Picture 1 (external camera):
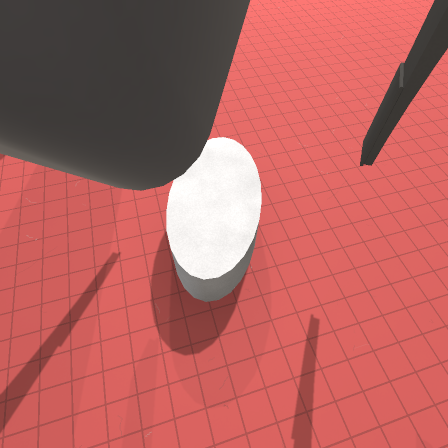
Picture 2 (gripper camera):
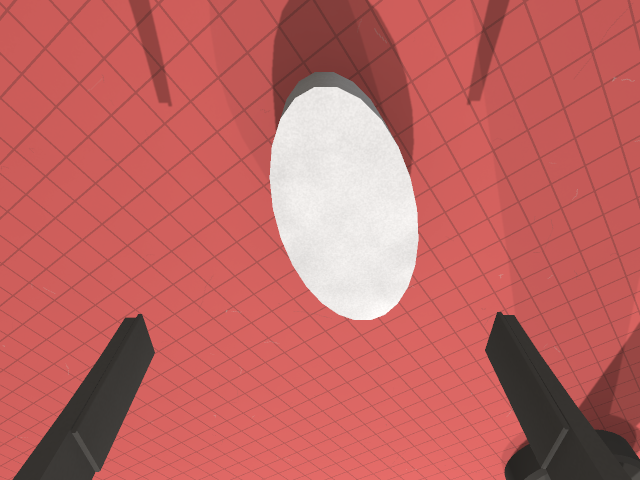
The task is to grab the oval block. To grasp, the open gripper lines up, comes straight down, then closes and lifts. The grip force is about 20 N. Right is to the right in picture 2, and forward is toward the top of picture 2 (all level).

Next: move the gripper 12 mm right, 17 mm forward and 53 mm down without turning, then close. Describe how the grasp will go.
It's held firmly, and lifts cleanly.

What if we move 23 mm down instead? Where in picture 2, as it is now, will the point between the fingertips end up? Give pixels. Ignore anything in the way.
(319, 286)

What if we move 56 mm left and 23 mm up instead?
(113, 396)

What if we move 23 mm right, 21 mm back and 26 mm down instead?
(375, 322)

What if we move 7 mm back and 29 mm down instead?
(319, 289)

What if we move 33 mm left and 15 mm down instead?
(226, 302)

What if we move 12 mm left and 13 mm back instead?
(285, 360)

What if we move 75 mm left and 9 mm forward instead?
(74, 313)

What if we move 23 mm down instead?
(319, 287)
